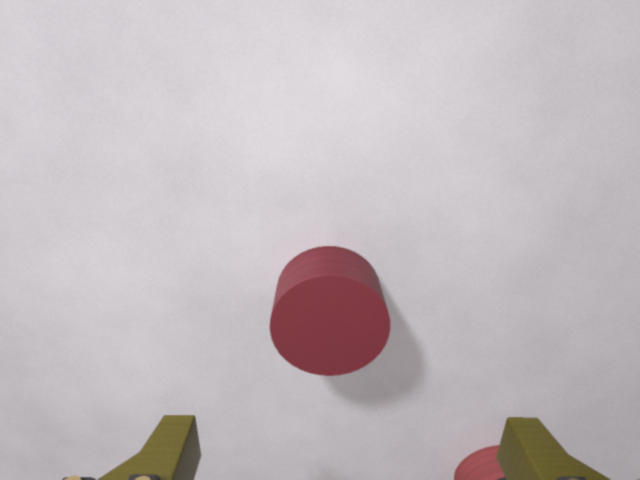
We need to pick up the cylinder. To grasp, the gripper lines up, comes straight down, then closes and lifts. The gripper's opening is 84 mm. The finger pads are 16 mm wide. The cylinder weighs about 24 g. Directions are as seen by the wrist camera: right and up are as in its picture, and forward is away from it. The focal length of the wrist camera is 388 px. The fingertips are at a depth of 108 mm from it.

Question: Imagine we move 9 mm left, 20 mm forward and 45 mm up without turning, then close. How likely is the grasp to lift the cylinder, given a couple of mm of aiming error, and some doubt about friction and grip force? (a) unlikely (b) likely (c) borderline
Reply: c

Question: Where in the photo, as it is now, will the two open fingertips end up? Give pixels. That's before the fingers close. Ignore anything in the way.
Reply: (190, 267) and (445, 269)

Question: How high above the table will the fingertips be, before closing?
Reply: 13 mm
